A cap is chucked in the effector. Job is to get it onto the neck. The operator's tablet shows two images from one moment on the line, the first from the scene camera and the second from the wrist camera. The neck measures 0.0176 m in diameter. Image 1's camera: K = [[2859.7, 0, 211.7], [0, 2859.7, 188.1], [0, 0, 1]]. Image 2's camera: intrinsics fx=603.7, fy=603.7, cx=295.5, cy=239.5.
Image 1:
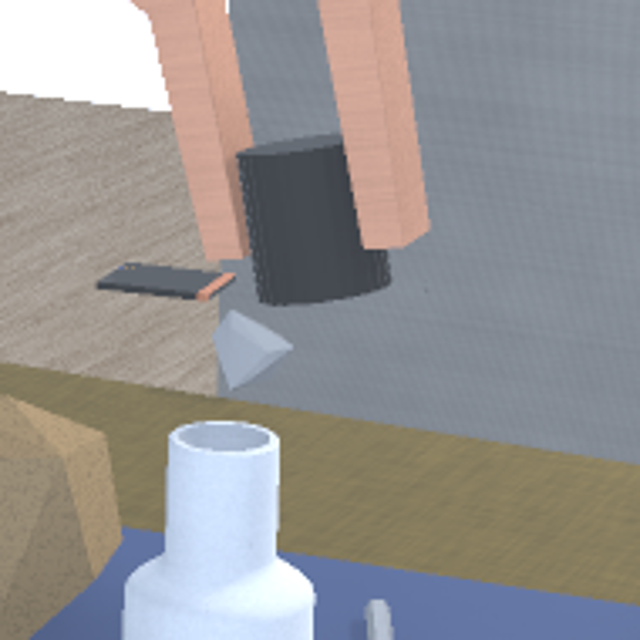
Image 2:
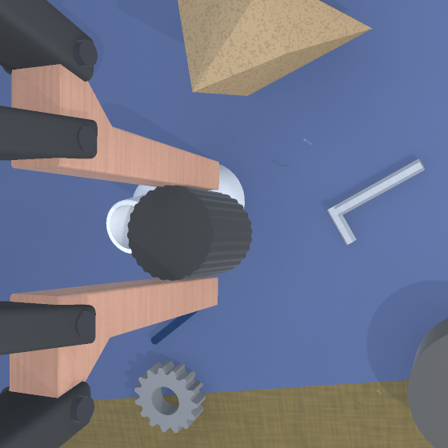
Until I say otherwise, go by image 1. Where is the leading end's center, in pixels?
[325, 291]

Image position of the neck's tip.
[224, 437]

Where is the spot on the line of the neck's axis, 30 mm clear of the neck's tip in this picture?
[230, 251]

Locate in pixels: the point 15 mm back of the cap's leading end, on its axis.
[312, 203]

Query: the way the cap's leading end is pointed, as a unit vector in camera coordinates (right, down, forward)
[0.15, 0.98, 0.11]

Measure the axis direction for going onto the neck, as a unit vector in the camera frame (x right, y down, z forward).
[-0.03, 0.98, 0.22]

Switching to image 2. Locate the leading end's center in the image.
[213, 233]

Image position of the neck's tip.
[129, 227]

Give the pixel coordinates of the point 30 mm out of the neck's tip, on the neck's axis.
[68, 248]

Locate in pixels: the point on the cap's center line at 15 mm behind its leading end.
[188, 233]

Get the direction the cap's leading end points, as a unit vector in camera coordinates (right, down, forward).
[0.29, -0.01, 0.96]

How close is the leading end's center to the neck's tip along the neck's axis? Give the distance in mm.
15.5 mm

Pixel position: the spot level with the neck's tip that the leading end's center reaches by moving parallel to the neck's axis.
[235, 222]

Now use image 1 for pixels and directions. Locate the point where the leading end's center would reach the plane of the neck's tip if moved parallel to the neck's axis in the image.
[321, 381]

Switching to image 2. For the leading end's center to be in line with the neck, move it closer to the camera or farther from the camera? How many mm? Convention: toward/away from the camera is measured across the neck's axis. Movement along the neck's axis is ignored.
34.9 mm farther

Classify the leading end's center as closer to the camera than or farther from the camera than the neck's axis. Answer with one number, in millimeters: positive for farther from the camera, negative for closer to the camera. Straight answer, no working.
-34.9

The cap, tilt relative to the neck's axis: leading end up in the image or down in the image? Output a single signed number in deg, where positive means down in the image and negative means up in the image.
+11

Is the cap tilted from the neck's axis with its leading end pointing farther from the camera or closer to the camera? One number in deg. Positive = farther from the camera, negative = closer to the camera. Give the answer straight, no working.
+5
